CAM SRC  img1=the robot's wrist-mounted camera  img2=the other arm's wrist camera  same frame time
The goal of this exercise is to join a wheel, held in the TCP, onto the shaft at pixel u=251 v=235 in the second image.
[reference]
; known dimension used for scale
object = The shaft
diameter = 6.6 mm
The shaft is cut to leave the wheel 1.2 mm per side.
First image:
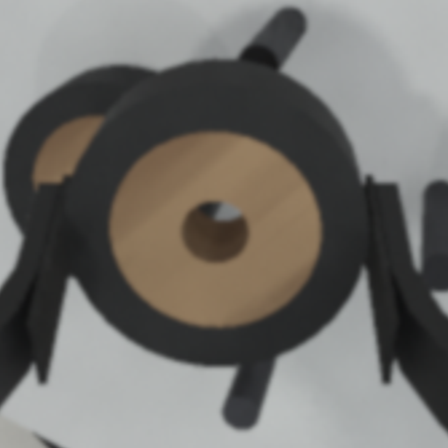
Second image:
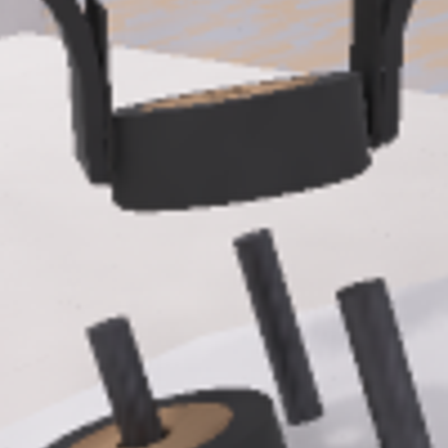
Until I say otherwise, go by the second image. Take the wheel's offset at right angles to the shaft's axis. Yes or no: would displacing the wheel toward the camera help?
No
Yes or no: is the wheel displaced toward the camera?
Yes
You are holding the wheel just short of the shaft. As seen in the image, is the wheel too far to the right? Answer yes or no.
Yes
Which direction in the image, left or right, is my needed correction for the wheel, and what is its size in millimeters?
Left, 1 mm
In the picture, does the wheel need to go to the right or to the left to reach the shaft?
It needs to go to the left.
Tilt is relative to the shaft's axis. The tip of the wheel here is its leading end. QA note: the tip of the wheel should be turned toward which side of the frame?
Right
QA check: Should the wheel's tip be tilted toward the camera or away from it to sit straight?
The tip should be tilted 1.8° away from the camera.
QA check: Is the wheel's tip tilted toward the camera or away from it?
The tip is tilted 1.8° toward the camera.
